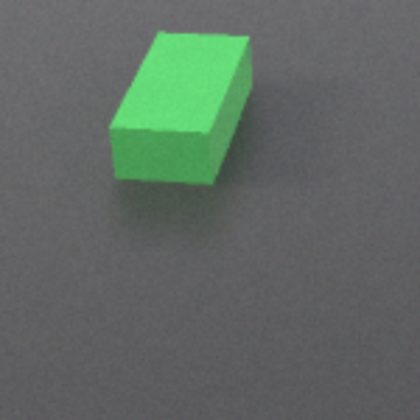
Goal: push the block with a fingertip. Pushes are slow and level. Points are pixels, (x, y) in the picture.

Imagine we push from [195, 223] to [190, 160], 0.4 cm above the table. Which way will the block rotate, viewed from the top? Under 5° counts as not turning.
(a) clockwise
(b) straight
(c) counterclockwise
b
